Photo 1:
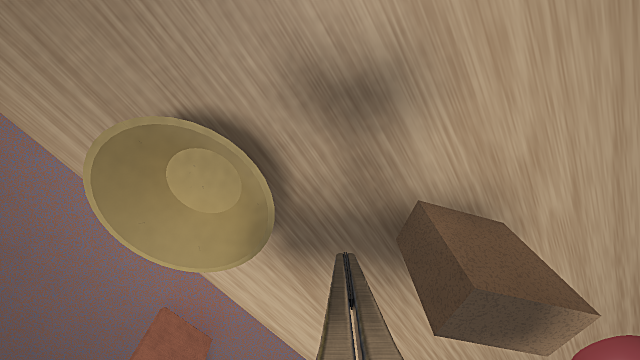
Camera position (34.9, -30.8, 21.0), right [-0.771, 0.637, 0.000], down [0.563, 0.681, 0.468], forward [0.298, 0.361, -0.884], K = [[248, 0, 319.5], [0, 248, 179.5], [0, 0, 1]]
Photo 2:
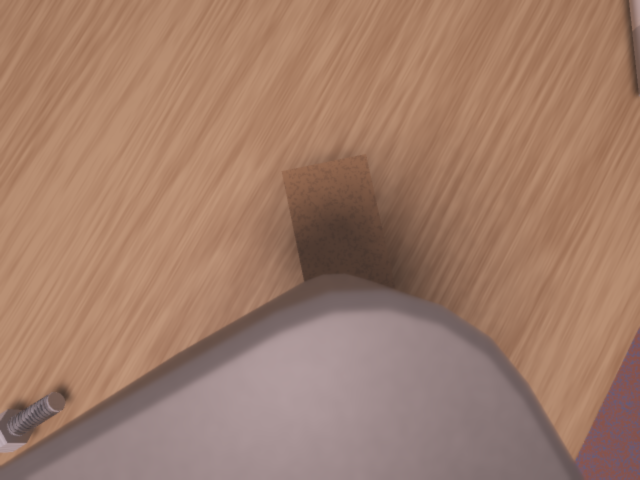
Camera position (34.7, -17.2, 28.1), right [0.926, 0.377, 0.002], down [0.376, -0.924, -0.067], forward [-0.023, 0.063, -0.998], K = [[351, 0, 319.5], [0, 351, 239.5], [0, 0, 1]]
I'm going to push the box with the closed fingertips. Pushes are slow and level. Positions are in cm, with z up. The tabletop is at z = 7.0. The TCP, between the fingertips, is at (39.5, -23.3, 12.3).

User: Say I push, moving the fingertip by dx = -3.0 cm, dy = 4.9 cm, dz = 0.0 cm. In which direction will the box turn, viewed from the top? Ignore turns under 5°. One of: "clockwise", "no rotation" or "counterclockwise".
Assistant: no rotation

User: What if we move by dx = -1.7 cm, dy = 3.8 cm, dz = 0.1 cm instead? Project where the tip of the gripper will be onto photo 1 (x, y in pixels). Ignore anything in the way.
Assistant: (416, 286)

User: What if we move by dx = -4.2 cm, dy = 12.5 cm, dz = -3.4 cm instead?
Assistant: (489, 292)

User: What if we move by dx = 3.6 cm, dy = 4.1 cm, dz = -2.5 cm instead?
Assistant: (335, 290)

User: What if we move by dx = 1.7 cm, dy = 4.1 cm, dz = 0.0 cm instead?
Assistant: (363, 313)

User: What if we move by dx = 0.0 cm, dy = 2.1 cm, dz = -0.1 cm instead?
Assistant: (369, 279)

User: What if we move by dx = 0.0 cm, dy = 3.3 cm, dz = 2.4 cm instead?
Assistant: (395, 340)
